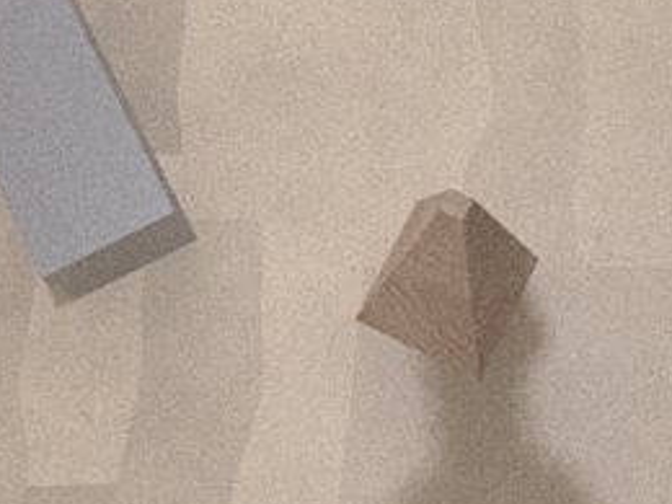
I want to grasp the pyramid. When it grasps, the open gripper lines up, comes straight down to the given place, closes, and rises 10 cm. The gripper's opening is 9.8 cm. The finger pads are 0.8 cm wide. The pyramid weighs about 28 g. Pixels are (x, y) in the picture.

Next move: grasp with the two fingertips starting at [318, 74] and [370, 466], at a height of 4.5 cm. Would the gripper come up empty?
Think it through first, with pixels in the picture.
Way in: clear.
Between the pads: nothing. They close 1.0 cm to the side of it.
Answer: Yes
